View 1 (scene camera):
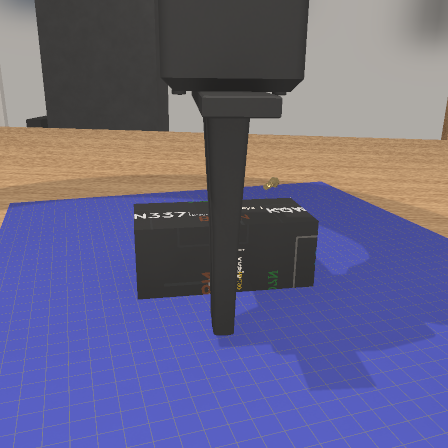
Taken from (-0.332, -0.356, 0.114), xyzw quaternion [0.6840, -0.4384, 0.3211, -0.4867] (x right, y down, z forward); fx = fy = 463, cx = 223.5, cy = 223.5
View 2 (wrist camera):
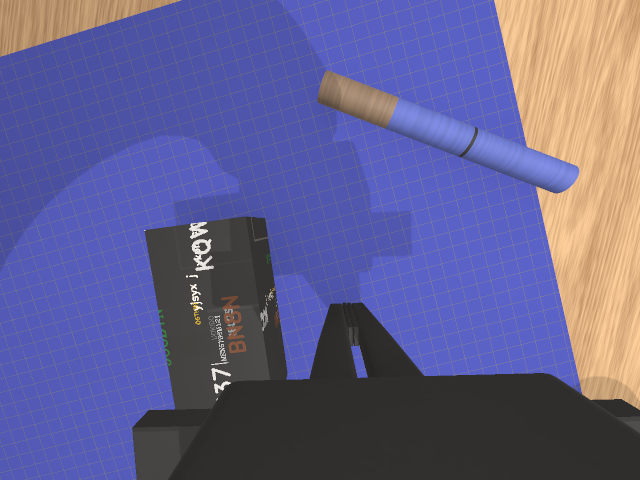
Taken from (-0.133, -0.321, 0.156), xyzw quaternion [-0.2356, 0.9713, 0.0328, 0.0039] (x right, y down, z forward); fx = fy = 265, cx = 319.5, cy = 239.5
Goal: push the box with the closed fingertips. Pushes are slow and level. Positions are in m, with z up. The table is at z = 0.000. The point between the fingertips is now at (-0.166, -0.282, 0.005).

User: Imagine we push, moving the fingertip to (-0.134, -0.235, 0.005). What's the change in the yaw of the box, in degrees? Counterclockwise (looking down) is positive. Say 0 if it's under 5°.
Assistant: -26

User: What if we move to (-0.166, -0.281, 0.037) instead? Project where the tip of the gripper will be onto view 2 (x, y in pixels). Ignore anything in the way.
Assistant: (351, 333)

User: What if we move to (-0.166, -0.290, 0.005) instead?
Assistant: (353, 297)
